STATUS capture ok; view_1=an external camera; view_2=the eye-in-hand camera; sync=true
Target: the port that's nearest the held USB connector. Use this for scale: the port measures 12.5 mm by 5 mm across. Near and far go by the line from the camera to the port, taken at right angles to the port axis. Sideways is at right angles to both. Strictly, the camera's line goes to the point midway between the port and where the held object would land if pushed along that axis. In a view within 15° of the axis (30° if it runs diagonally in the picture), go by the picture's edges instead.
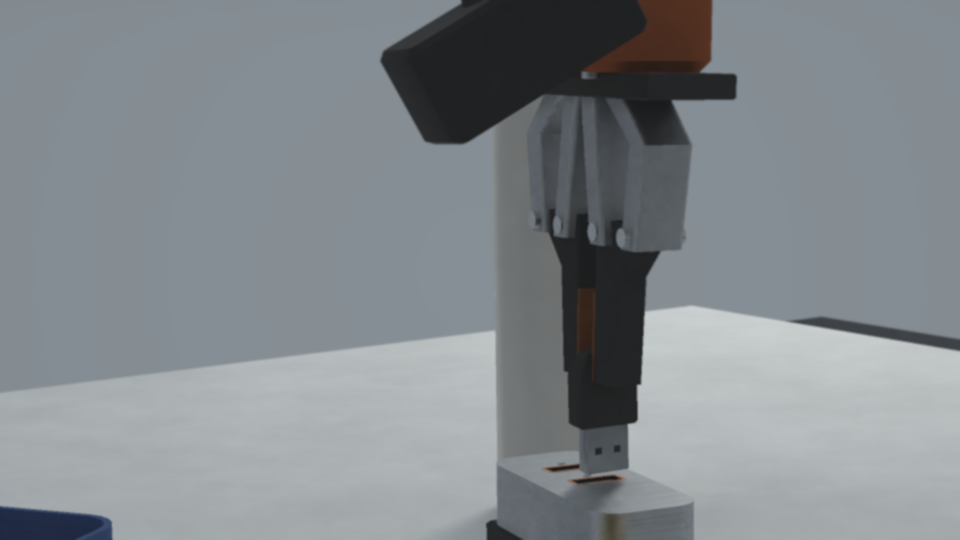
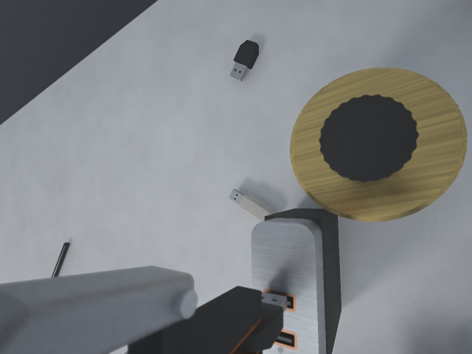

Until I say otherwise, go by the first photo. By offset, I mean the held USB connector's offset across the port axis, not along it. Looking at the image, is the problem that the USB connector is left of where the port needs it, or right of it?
It's right of it.
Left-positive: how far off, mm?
-2 mm
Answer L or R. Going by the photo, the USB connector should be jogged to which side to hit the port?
L
